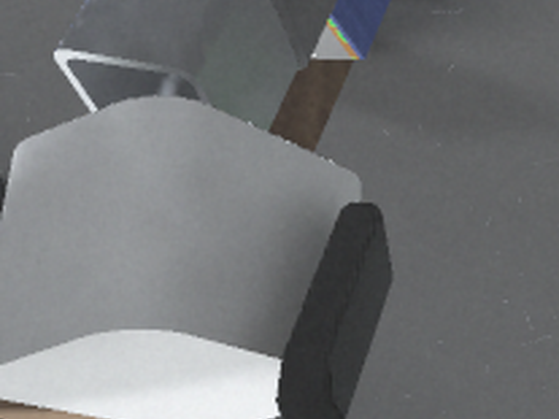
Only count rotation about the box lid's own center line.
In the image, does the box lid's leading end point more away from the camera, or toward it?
away

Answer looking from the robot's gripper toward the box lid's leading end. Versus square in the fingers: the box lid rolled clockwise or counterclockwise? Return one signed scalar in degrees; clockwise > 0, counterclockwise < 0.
-28
